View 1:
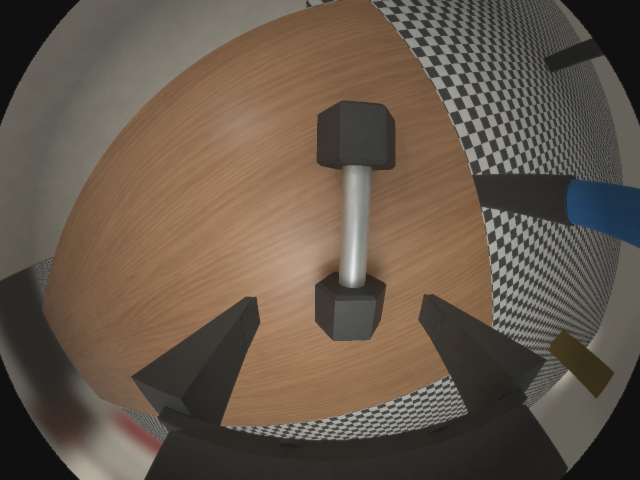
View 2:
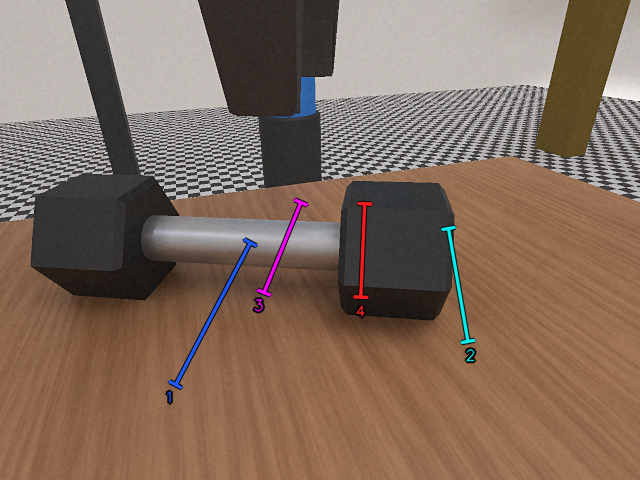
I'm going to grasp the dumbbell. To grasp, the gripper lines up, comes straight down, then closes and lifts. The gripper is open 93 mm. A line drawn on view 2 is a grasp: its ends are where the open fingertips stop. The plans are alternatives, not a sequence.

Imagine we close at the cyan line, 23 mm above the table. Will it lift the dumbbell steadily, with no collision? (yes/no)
no

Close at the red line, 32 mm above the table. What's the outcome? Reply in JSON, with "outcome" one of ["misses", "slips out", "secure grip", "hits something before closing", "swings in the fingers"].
{"outcome": "slips out"}
